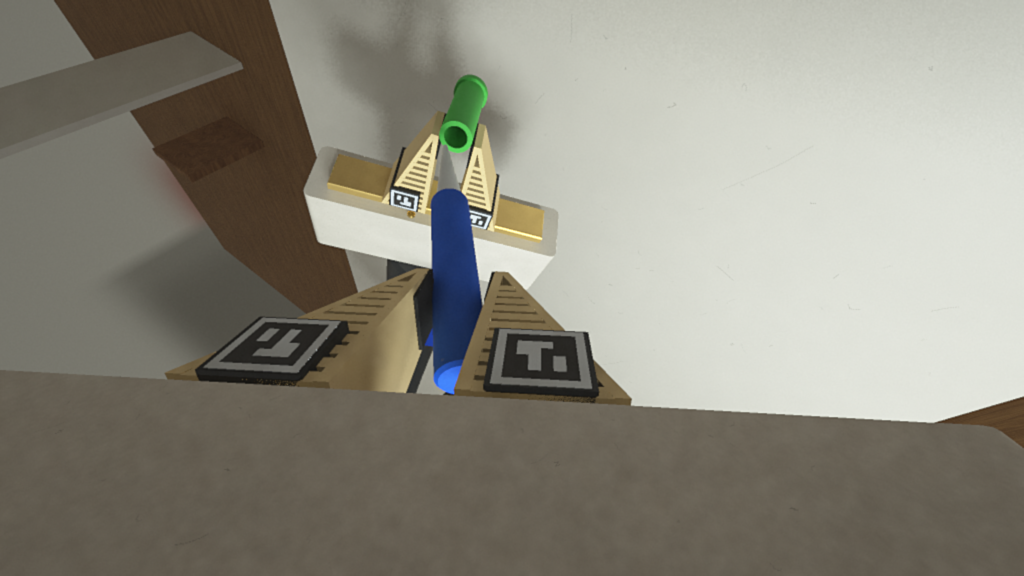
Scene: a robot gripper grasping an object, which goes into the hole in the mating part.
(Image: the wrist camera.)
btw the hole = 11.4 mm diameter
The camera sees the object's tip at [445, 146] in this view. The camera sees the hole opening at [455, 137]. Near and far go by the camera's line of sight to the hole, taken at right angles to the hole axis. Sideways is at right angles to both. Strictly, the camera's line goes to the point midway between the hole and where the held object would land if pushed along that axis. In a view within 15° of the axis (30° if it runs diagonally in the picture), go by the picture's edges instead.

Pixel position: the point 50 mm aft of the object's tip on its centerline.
[449, 205]

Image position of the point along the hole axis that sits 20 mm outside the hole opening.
[448, 158]

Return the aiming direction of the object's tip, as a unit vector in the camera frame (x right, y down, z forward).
[-0.15, -0.69, 0.71]

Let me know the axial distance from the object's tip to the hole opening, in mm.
8.9 mm

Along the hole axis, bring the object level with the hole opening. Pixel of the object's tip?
[448, 137]

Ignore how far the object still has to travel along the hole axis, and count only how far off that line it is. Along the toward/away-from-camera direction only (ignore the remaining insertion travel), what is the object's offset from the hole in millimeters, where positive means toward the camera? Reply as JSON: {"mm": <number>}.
{"mm": -1.6}

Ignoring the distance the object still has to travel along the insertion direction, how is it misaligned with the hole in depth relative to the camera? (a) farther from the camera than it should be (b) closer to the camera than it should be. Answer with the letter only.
a

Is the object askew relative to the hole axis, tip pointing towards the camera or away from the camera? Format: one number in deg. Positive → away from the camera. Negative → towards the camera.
+8

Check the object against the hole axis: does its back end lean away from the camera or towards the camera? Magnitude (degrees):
towards, 8°
